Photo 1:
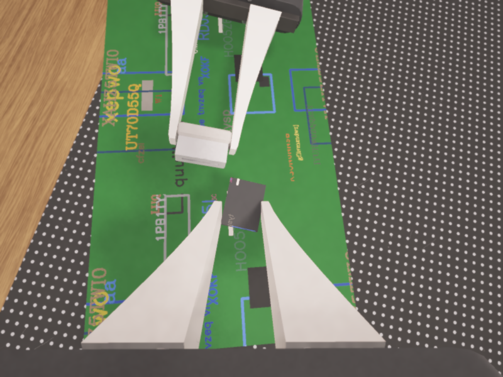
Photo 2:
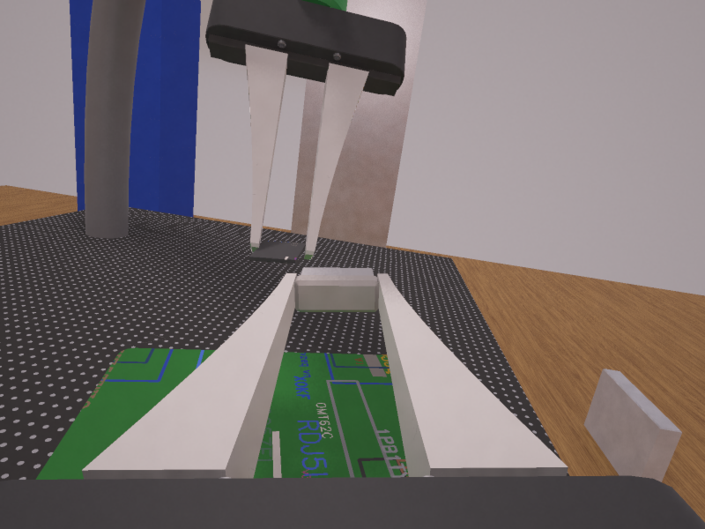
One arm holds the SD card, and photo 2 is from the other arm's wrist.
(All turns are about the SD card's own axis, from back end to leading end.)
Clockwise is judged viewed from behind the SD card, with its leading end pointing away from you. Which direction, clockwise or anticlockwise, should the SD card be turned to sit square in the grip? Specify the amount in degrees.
8° anticlockwise

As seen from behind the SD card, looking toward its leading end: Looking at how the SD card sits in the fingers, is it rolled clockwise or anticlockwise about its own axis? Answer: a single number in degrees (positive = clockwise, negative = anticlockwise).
8

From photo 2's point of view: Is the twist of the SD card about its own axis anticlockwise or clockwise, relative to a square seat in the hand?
Anticlockwise

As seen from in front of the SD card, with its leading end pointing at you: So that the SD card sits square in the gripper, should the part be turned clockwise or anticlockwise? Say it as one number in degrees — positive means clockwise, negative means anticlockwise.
8
